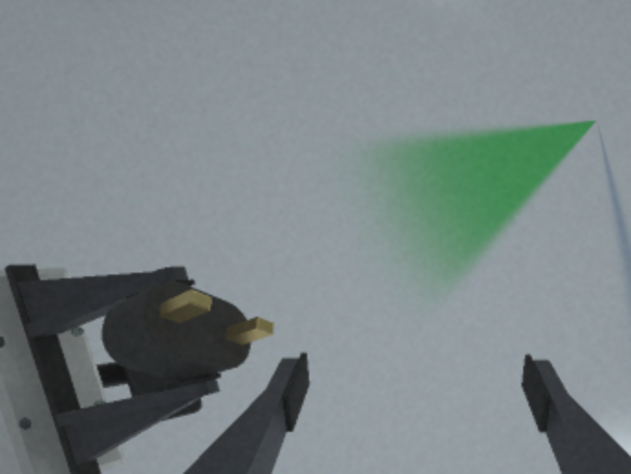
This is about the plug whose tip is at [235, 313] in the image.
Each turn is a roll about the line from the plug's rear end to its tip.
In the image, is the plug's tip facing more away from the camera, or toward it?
toward

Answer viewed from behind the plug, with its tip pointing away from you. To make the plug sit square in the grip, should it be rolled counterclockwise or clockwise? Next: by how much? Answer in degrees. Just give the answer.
26.7° clockwise
